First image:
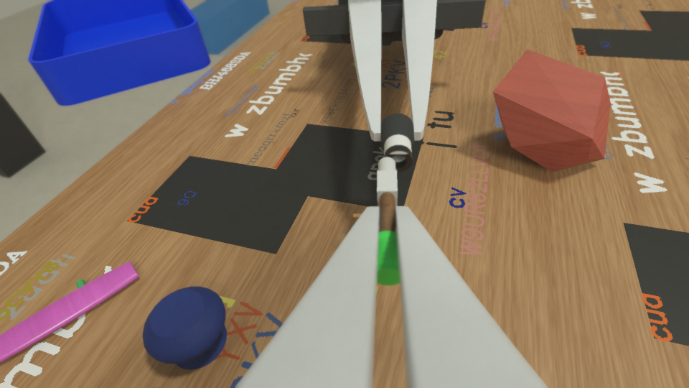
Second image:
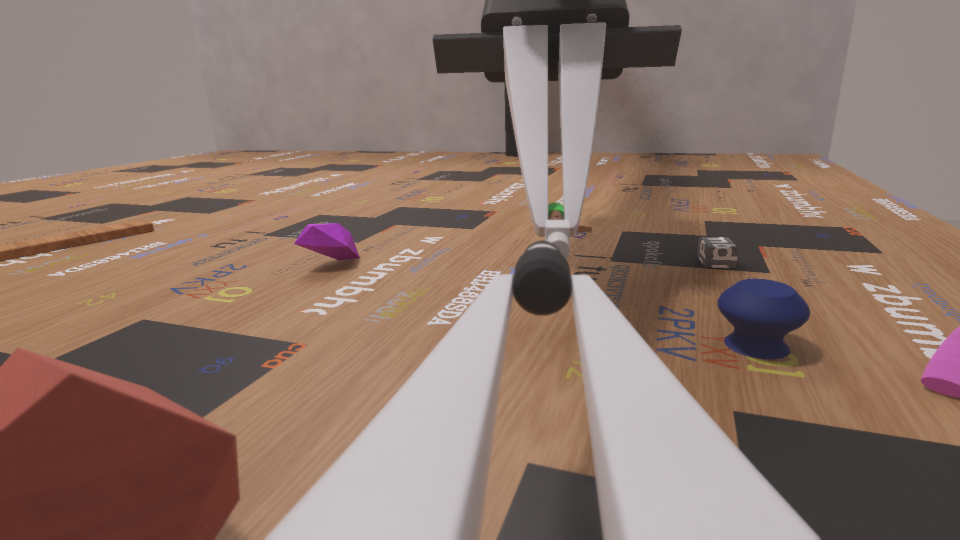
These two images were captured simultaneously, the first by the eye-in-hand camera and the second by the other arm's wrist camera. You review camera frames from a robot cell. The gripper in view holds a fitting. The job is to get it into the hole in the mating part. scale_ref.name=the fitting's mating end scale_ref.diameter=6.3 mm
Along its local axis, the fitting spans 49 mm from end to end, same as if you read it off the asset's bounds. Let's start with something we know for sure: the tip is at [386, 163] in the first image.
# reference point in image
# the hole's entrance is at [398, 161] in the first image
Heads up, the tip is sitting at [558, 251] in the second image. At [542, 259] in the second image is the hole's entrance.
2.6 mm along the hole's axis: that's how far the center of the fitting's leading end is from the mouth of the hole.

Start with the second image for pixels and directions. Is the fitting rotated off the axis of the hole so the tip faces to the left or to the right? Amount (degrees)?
0°
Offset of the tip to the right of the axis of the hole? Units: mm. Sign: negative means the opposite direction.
4.4
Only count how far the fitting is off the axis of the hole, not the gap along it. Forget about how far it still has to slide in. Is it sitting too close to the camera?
Yes
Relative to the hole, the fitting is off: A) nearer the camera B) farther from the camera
A
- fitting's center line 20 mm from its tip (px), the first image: [387, 202]
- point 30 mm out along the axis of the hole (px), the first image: [401, 222]
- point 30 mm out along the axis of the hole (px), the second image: [542, 233]
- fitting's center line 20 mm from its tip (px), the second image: [556, 233]
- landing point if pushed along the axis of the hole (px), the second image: [558, 253]
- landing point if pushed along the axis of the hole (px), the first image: [386, 158]
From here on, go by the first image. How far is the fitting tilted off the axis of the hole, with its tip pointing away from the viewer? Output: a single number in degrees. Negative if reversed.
0
